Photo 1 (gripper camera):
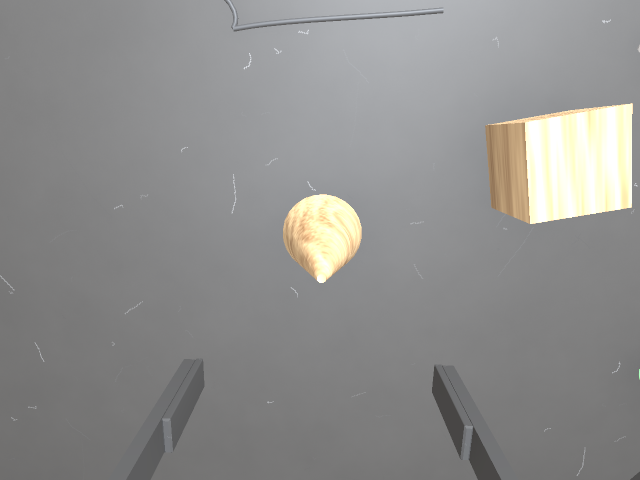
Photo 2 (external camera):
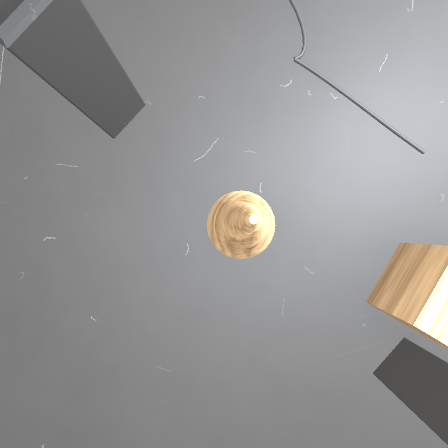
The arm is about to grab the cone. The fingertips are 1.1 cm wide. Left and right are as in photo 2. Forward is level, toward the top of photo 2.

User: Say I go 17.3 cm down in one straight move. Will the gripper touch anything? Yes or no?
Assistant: Yes
